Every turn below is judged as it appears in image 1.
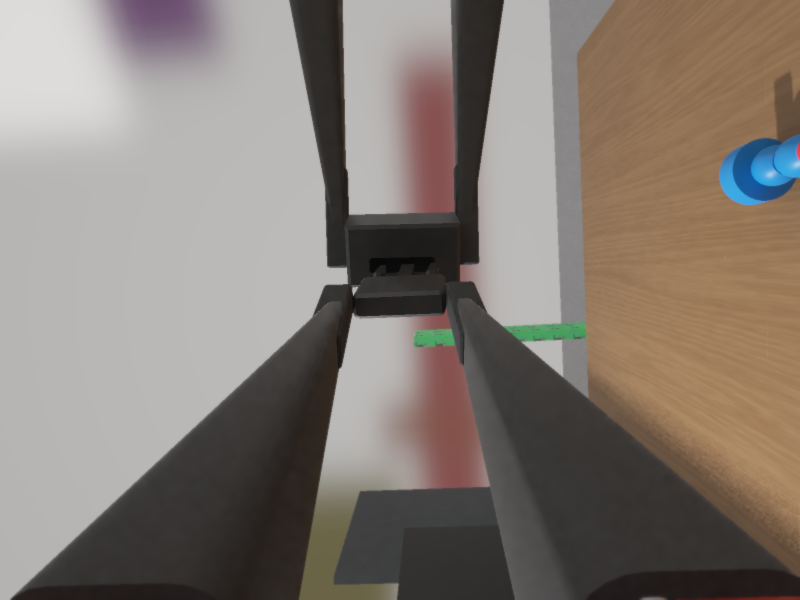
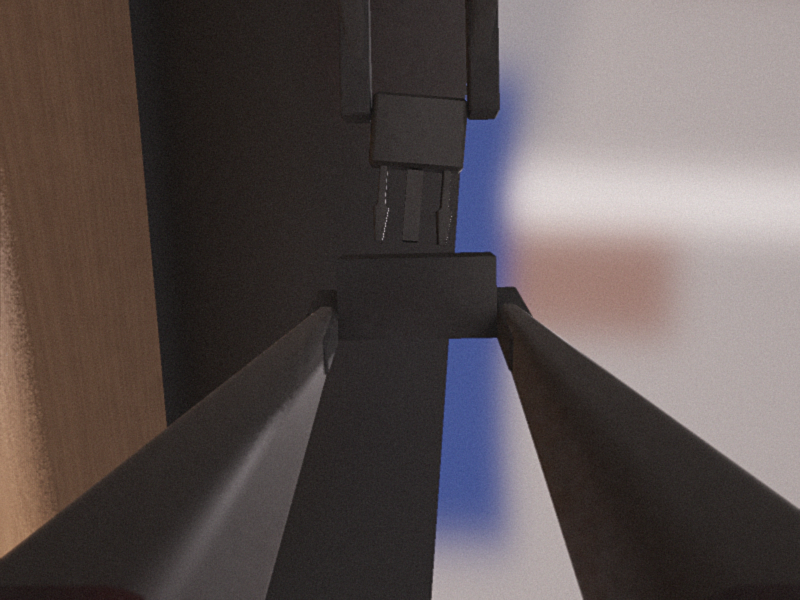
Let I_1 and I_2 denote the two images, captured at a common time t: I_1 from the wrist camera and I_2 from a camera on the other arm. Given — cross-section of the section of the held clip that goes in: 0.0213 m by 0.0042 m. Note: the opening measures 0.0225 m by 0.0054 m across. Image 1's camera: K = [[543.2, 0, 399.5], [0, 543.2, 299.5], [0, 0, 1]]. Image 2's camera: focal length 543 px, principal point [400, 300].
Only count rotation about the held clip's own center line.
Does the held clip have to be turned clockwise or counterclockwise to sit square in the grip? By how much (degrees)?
2.8 degrees clockwise
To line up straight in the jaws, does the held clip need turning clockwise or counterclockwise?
Clockwise
